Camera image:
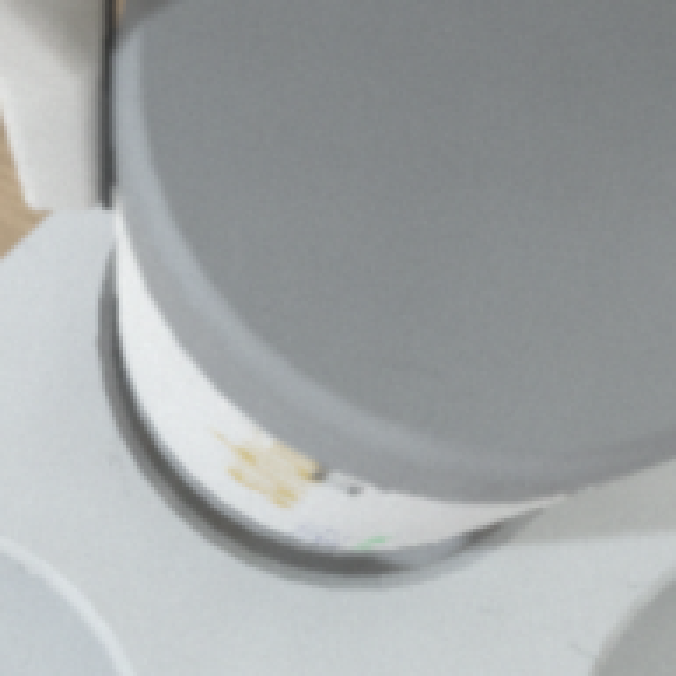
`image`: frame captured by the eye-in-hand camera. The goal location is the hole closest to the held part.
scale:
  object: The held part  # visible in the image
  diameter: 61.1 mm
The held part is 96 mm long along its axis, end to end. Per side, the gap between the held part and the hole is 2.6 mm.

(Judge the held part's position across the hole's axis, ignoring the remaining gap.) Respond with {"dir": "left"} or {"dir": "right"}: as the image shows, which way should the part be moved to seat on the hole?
{"dir": "right"}
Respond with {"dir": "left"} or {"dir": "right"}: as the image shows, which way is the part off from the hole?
{"dir": "left"}
